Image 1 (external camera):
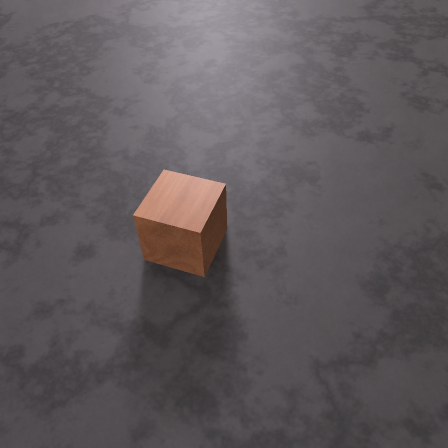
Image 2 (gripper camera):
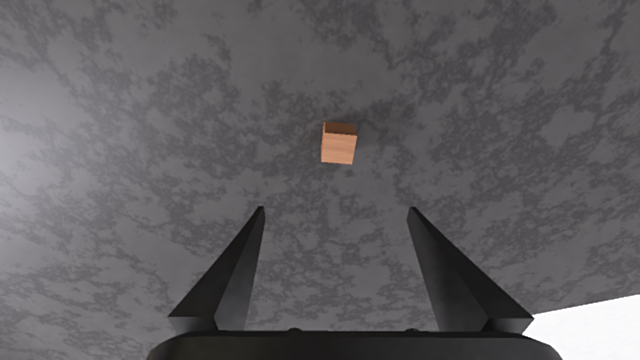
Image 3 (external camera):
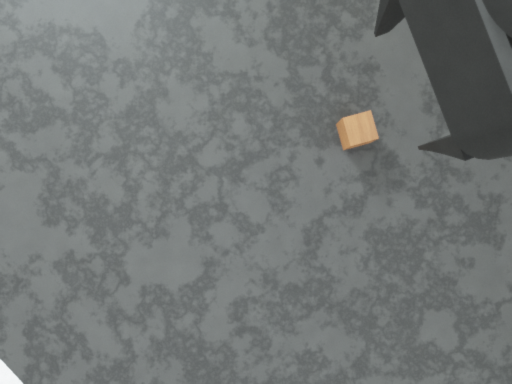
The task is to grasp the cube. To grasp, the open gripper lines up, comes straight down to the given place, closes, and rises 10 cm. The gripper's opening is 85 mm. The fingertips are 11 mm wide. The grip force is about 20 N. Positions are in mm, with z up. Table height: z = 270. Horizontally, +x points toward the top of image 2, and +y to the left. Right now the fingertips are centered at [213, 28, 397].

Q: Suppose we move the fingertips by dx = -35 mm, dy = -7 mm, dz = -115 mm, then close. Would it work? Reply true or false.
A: false
